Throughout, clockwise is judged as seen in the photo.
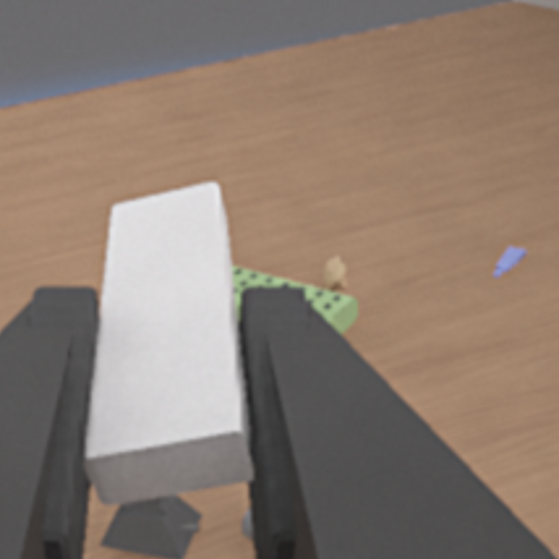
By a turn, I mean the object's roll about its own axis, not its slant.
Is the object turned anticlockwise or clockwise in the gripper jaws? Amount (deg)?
15° anticlockwise
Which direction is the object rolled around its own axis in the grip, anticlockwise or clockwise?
Anticlockwise
